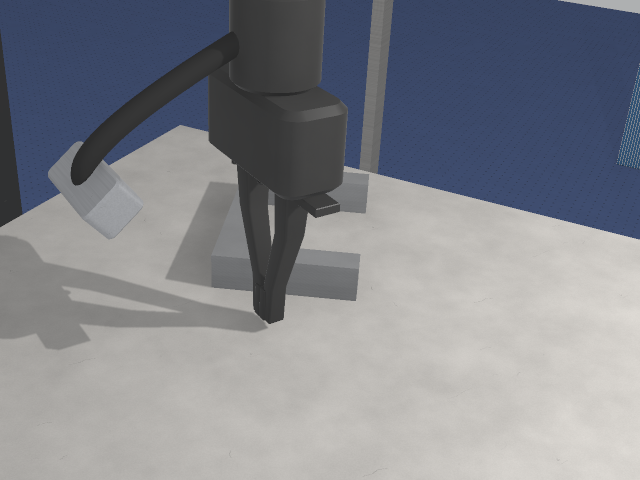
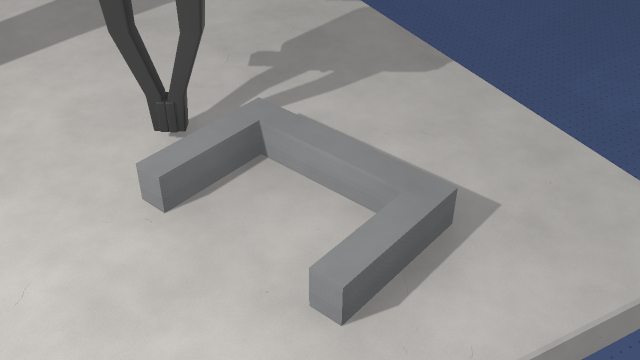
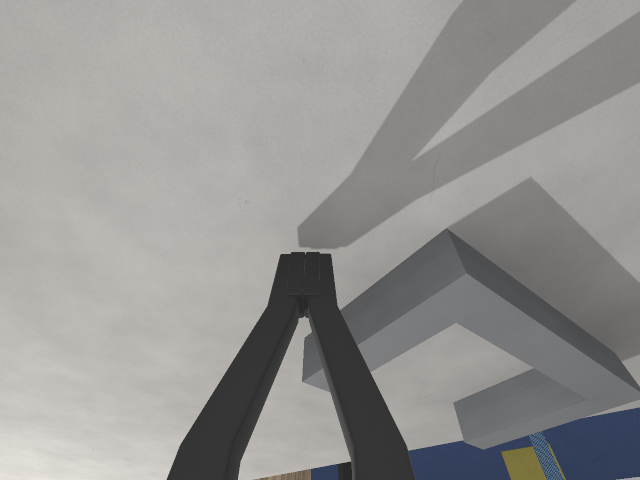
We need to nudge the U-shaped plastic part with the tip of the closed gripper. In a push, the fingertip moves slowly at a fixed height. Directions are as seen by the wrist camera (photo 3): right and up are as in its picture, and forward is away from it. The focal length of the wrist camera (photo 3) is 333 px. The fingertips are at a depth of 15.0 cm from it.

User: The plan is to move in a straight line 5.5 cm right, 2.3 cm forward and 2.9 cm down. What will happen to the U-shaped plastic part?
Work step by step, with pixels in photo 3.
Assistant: The push goes from (306, 263) to (414, 315).
In photo 3, it goes mostly right.
The center of mass is at (492, 355). Projected to the push's height, it's at (489, 348).
The push's line passes through the center of mass.
Pushing right, through the center of mass, slides it with almost no turn.
Answer: It slides along with almost no turn.
